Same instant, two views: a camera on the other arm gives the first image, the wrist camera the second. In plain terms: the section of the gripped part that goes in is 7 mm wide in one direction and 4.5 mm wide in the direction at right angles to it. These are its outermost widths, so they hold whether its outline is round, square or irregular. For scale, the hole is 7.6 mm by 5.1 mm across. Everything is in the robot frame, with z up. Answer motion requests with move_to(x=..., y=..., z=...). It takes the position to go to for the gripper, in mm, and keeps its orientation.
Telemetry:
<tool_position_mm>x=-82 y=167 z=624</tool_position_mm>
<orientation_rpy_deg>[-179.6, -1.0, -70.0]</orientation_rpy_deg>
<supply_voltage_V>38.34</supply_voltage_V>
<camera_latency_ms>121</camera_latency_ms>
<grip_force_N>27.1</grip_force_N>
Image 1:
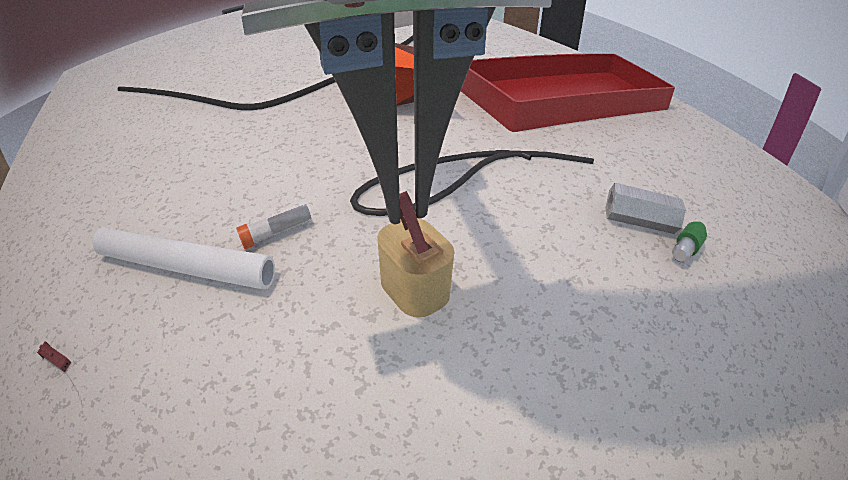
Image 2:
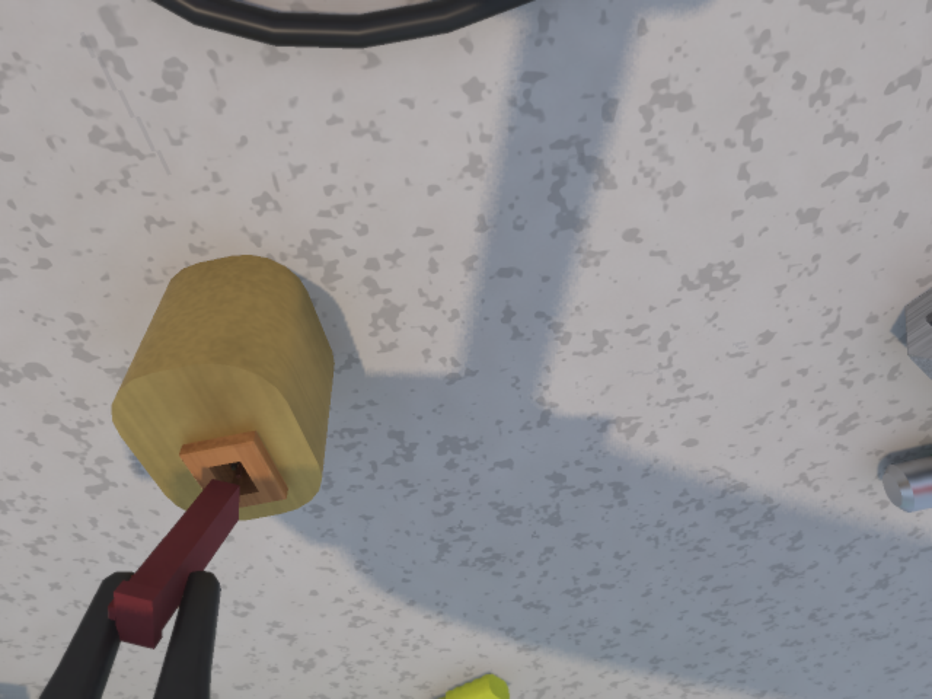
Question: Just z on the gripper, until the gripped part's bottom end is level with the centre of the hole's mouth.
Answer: move_to(x=-82, y=167, z=623)
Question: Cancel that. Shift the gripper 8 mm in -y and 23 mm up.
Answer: move_to(x=-82, y=159, z=647)
